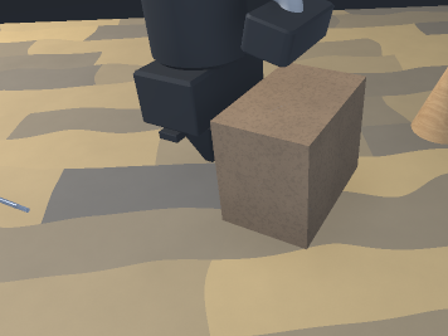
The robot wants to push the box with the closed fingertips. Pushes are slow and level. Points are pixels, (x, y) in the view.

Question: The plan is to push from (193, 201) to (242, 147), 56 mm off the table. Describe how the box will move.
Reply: It slides, and turns clockwise by about 10° (seen from above).
